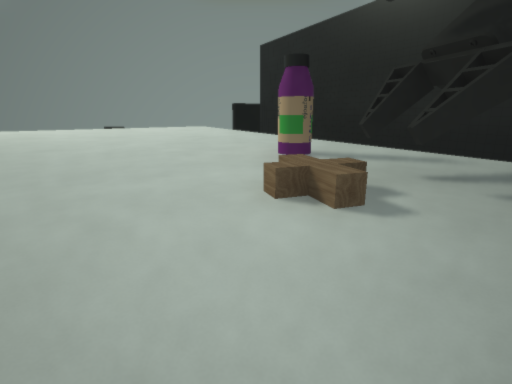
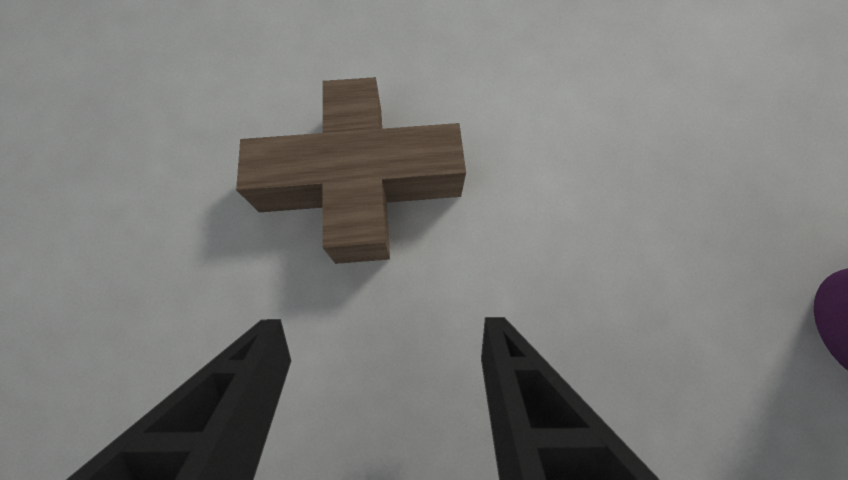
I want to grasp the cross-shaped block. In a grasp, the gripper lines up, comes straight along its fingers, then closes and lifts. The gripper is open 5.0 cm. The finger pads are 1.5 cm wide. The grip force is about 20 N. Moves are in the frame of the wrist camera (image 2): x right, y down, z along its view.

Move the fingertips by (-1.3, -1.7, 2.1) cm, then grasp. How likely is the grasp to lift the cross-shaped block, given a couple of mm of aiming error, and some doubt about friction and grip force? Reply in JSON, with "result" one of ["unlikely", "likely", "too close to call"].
{"result": "unlikely"}

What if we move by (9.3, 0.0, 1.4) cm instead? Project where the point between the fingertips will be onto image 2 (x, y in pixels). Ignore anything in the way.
(707, 327)
